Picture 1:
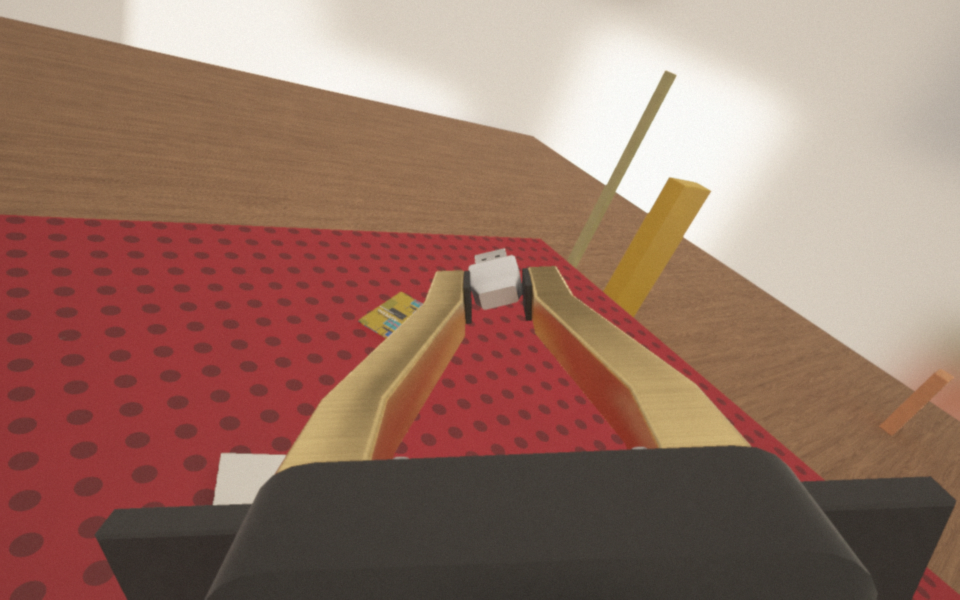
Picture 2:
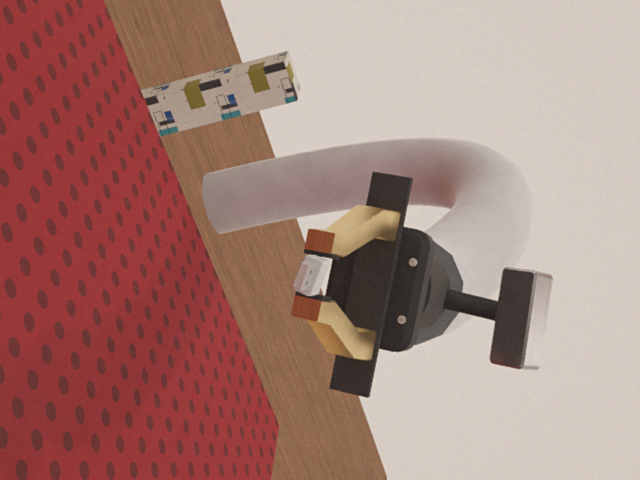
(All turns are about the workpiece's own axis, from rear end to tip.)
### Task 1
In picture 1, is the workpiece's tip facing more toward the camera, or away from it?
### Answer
Away
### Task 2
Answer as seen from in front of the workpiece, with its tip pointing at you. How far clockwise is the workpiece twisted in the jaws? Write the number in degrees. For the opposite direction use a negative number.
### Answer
11
